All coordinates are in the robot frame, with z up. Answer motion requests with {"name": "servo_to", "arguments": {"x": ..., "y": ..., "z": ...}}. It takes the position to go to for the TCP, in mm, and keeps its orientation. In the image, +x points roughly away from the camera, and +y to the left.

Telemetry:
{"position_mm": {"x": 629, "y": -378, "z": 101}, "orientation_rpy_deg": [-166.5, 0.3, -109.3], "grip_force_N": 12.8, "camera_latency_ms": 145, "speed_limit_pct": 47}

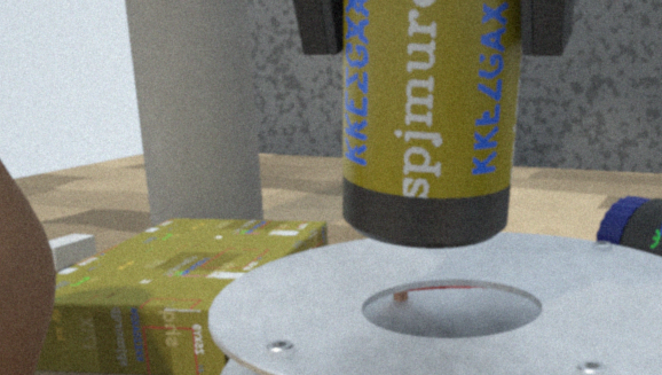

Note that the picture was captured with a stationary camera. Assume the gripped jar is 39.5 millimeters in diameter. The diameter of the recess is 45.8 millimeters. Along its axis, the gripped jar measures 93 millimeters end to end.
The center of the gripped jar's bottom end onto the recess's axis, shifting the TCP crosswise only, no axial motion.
{"name": "servo_to", "arguments": {"x": 633, "y": -385, "z": 101}}
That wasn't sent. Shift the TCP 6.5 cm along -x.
{"name": "servo_to", "arguments": {"x": 564, "y": -378, "z": 101}}
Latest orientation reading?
[-166.5, 0.3, -109.3]
